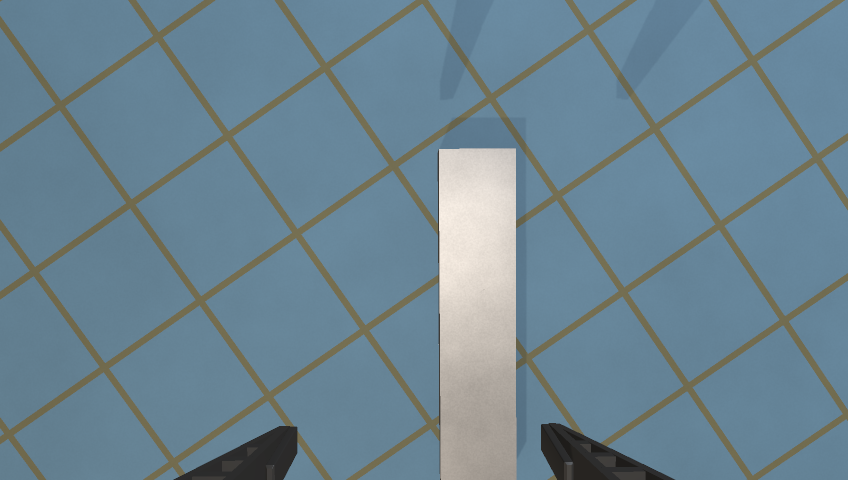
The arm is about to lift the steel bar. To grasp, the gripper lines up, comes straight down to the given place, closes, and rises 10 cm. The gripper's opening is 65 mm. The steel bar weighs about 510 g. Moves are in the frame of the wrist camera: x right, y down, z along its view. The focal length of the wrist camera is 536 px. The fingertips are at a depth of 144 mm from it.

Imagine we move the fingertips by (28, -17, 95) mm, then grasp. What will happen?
It's held firmly, and lifts cleanly.

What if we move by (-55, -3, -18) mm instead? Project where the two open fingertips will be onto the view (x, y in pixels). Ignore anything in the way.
(43, 457) and (322, 454)

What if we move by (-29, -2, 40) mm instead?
(241, 391) and (432, 389)

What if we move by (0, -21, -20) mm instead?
(277, 378) and (559, 376)

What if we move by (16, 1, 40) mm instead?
(370, 397) and (560, 395)
